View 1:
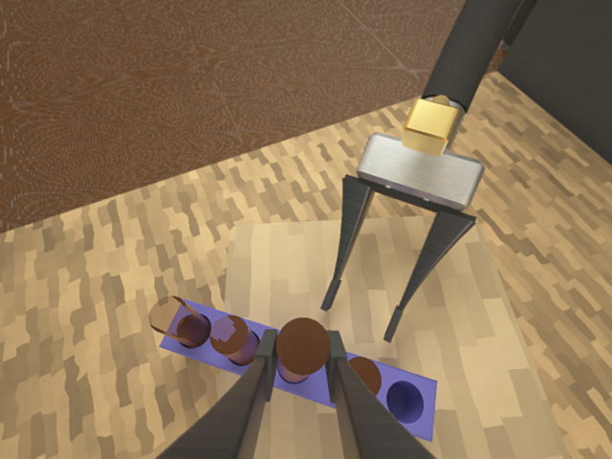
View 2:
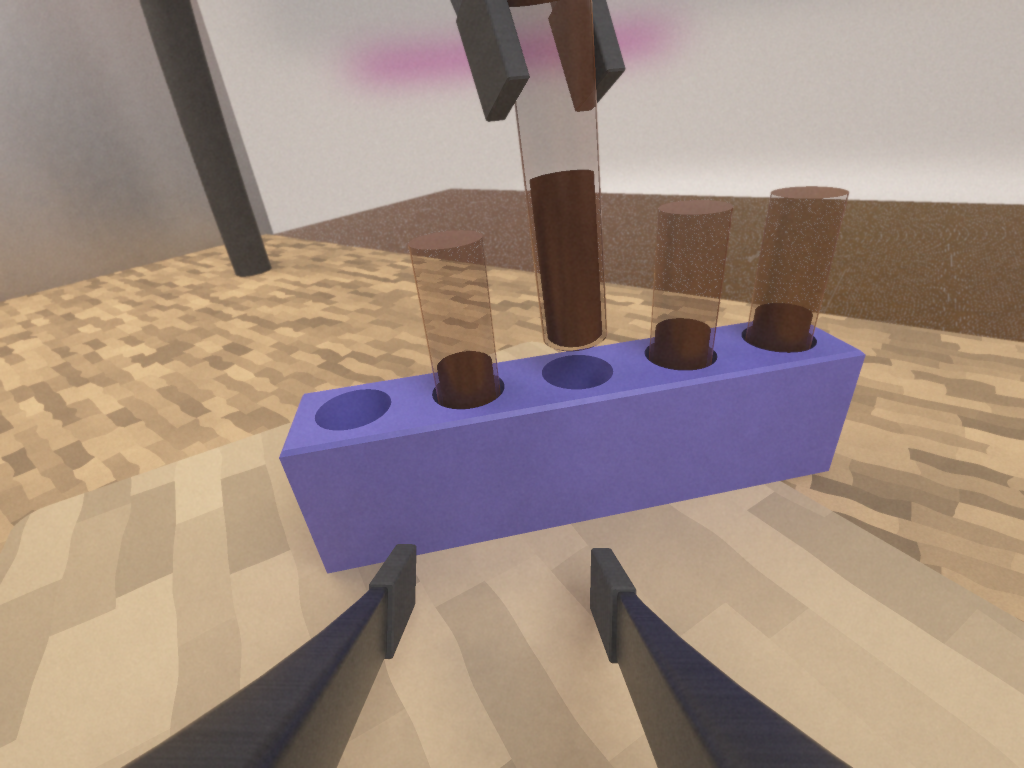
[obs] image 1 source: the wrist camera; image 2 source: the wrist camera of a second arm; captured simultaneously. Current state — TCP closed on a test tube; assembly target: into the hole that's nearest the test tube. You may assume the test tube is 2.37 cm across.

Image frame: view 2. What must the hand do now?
Tilt the test tube's upper end 3° to the right, pivoting on its tip. Then slide it straight in.

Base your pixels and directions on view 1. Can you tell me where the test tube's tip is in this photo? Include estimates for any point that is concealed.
(294, 363)

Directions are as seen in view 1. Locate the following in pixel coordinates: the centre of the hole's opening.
(294, 364)

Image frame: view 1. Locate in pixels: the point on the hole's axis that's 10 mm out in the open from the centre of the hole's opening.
(294, 363)

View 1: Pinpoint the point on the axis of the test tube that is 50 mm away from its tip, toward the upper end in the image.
(297, 356)

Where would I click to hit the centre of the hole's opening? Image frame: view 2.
(577, 371)

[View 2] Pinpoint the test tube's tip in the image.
(575, 337)

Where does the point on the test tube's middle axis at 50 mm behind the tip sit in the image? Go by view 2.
(563, 196)

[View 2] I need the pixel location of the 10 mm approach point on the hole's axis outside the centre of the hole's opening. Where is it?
(576, 347)

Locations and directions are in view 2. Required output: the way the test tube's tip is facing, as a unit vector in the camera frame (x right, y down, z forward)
[0.14, 0.85, 0.51]

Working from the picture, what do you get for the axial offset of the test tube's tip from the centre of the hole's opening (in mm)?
13.7 mm

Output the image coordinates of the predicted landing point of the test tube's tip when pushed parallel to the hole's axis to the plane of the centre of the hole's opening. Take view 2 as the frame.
(575, 370)

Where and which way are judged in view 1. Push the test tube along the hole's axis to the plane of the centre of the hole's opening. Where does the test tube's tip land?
(294, 365)
